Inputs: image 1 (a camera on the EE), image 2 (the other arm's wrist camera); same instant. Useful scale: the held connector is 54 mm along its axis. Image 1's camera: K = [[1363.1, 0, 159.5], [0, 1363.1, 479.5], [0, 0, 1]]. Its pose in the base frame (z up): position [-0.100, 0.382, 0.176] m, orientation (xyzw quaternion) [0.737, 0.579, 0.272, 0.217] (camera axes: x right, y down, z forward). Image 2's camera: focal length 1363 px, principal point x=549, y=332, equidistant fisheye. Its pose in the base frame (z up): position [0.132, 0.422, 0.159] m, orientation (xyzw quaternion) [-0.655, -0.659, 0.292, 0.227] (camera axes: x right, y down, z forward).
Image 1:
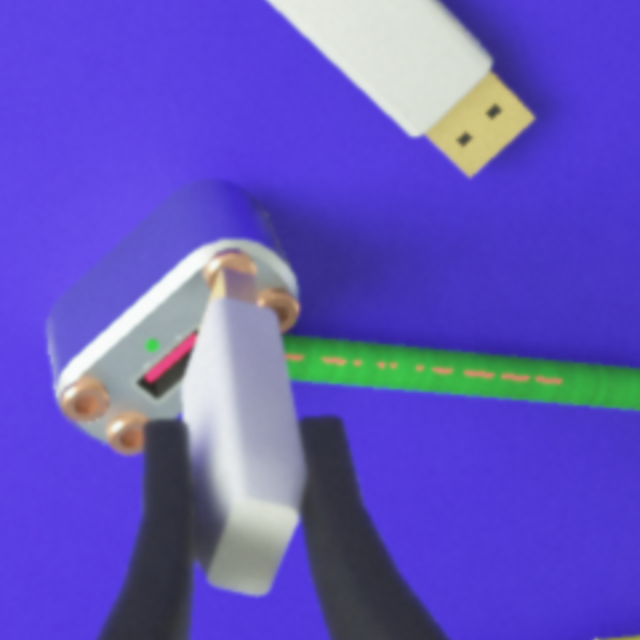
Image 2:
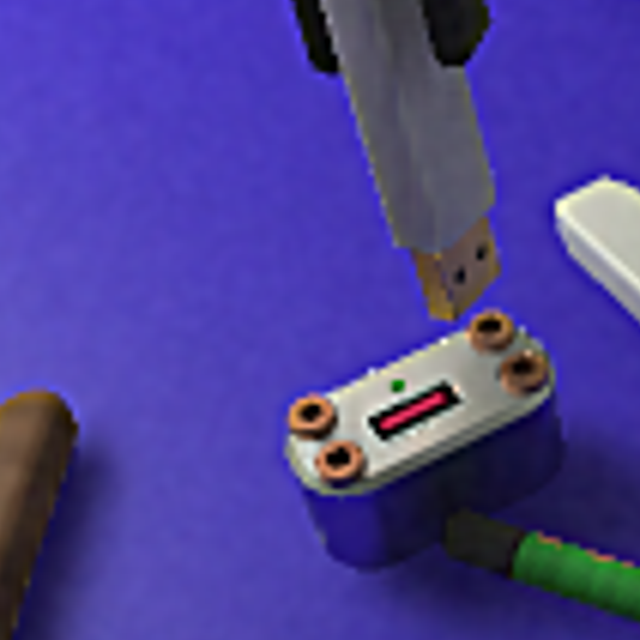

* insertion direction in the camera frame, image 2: [0.08, 0.68, 0.73]
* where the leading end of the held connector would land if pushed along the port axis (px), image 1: x=212, y=275

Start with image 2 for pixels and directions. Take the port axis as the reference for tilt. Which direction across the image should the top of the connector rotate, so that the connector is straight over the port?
Right

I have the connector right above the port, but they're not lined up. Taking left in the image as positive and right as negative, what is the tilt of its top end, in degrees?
4°

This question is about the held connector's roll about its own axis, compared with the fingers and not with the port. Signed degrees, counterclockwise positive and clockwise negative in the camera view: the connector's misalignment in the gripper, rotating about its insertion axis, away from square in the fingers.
-17°

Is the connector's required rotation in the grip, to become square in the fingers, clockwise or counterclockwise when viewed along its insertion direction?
Counterclockwise
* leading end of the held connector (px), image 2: x=466, y=295
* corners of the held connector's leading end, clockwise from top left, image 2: x=476, y=267, x=503, y=272, x=456, y=324, x=429, y=318
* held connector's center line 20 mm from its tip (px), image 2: x=432, y=171

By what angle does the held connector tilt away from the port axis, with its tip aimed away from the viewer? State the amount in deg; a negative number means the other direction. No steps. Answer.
-10

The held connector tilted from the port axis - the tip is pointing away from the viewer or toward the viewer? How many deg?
toward, 10°
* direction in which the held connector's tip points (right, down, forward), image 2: [0.19, 0.78, 0.60]
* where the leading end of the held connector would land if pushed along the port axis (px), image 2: x=474, y=338
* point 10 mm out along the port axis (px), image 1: x=188, y=406
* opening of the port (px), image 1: x=177, y=364

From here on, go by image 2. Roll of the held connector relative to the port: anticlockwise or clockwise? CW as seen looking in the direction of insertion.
anticlockwise

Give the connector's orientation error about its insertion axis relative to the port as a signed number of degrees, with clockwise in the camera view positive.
-30°
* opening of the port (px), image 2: x=414, y=411

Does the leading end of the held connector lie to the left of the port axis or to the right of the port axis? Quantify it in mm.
right, 10.3 mm

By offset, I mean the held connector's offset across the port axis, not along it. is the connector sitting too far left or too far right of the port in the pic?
too far right
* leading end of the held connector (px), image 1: x=224, y=310

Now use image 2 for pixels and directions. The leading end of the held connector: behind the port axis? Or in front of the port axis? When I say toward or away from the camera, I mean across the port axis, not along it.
behind

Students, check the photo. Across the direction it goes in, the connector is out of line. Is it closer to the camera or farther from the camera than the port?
Farther
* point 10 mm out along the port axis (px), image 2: x=402, y=362
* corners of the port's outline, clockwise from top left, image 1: x=134, y=382, x=197, y=327, x=220, y=346, x=157, y=400

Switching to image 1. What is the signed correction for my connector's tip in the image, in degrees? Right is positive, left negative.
-6°

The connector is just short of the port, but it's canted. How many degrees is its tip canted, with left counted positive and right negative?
-6°
